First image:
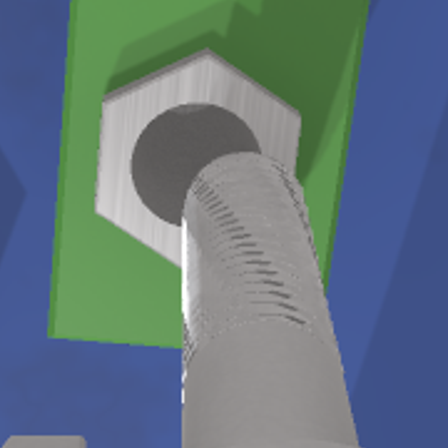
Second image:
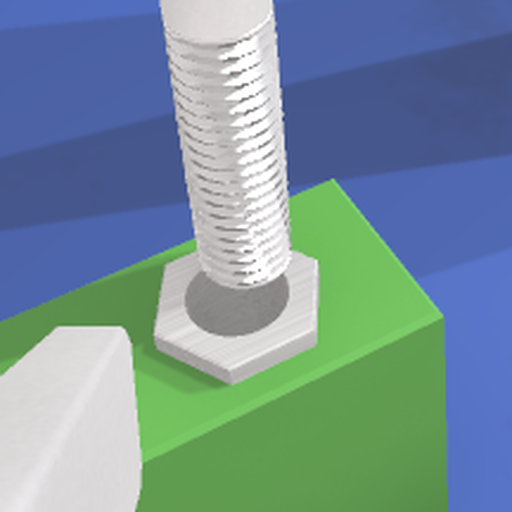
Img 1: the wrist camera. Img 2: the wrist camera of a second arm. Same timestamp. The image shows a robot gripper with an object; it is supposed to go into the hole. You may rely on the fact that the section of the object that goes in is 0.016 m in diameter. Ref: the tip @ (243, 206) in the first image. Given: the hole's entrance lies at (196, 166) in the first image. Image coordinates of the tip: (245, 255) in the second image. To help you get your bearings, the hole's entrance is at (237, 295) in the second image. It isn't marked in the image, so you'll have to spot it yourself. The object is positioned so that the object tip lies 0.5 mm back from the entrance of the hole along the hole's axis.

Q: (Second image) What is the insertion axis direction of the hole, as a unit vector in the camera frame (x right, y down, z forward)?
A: [0.06, 0.73, 0.68]
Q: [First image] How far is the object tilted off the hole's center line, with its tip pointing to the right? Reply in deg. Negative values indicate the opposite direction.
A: 2
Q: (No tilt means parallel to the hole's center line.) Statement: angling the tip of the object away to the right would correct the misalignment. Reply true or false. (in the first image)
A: false
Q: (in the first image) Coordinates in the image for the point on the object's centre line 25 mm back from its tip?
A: (251, 283)
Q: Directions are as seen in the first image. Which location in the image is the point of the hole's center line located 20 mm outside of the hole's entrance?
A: (202, 216)
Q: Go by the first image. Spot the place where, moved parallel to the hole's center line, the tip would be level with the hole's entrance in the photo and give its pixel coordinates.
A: (243, 205)
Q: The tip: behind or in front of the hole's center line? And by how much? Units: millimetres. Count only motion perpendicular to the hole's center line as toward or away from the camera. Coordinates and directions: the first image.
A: 6 mm behind
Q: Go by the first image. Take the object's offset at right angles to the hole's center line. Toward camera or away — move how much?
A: 6 mm toward the camera.
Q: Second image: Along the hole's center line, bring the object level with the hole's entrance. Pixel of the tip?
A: (245, 257)
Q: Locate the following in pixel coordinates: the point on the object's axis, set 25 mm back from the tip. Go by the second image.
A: (233, 145)
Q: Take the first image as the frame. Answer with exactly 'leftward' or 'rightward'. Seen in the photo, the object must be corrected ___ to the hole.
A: leftward
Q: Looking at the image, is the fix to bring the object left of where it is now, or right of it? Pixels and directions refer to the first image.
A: The fix is to bring it left.
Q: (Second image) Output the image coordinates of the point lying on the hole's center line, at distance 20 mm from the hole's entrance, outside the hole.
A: (220, 208)
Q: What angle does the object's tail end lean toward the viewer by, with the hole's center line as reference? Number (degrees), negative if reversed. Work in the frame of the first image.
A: -1
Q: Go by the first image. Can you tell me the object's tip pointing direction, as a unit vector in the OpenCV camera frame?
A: [0.06, -0.38, 0.92]
